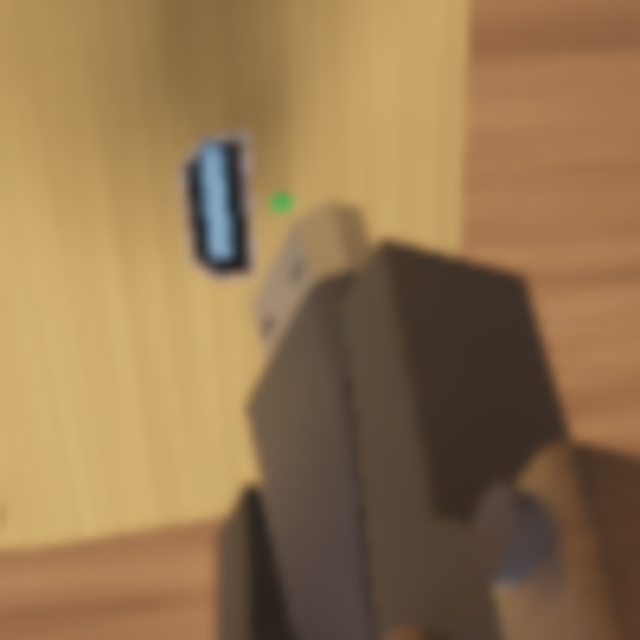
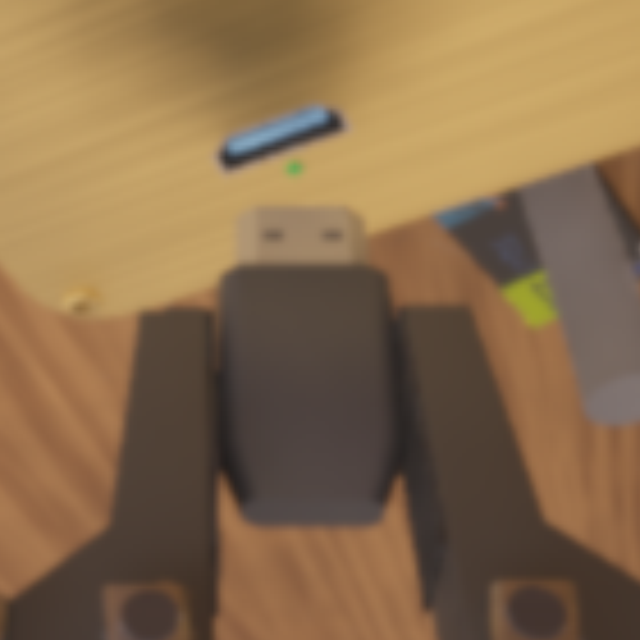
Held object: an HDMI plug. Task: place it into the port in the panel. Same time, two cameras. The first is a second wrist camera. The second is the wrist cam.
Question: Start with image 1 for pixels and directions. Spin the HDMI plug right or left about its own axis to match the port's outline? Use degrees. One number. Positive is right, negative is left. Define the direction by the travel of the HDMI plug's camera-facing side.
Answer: -24

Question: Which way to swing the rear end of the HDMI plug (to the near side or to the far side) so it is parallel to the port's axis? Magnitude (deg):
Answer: 5° to the near side

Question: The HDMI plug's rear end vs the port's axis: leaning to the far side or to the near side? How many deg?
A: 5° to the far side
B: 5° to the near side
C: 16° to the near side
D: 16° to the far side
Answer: A
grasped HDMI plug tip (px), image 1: (298, 263)
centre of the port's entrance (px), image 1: (218, 211)
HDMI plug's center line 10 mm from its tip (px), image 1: (324, 358)
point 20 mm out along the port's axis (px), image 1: (261, 381)
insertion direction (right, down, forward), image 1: [-0.15, -0.69, 0.71]
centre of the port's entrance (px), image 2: (278, 137)
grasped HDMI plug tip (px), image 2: (300, 218)
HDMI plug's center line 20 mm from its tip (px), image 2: (306, 373)
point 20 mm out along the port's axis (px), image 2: (300, 279)
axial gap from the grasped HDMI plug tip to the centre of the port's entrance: 7.6 mm
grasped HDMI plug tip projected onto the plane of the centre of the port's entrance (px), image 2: (292, 167)
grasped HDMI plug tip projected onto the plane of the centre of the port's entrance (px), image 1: (280, 204)

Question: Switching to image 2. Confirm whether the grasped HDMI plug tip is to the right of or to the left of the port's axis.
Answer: right

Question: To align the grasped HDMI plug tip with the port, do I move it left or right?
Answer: left
